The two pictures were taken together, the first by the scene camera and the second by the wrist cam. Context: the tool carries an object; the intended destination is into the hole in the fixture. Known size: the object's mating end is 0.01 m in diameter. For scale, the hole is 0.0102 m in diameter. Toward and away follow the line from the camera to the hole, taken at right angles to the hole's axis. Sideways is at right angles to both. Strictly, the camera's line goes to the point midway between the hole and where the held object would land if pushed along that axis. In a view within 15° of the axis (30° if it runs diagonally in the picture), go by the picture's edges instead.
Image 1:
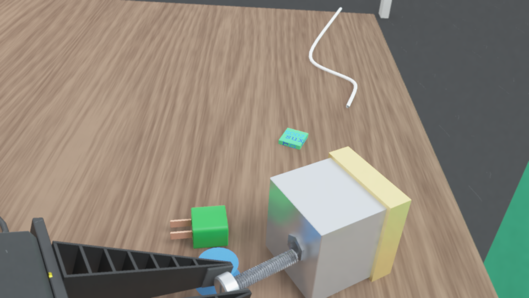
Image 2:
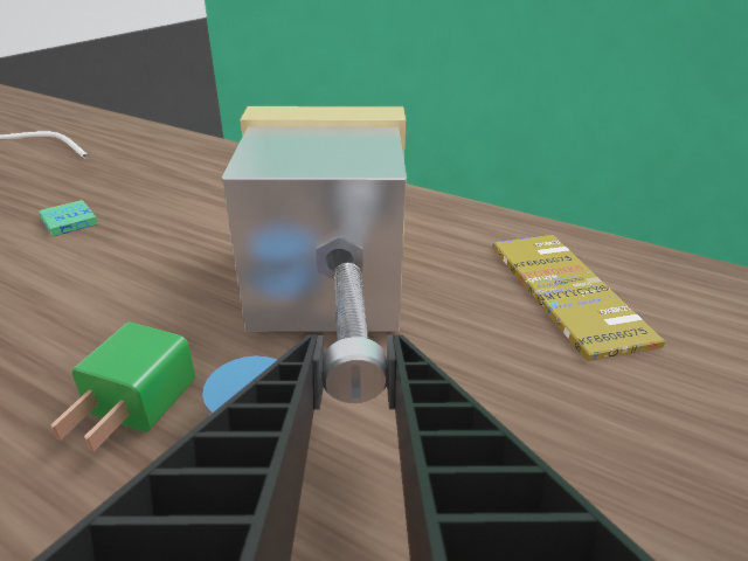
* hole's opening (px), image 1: (294, 247)
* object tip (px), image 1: (293, 255)
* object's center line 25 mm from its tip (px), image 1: (263, 271)
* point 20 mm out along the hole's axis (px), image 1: (268, 258)
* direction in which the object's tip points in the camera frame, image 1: [0.83, -0.29, 0.48]
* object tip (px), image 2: (347, 273)
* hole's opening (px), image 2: (339, 260)
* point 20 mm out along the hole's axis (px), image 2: (337, 292)
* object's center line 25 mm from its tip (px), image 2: (350, 314)
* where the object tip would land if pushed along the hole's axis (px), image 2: (347, 270)
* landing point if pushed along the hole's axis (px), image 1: (296, 254)

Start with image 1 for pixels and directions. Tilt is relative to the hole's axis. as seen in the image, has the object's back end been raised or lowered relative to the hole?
it's been lowered.

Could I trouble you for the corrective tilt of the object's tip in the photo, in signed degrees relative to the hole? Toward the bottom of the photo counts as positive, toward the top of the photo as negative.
+3.0°

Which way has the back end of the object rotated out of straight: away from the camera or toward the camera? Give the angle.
Toward the camera, 2.2°

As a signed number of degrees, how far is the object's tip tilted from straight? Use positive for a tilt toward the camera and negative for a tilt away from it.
-2.2°
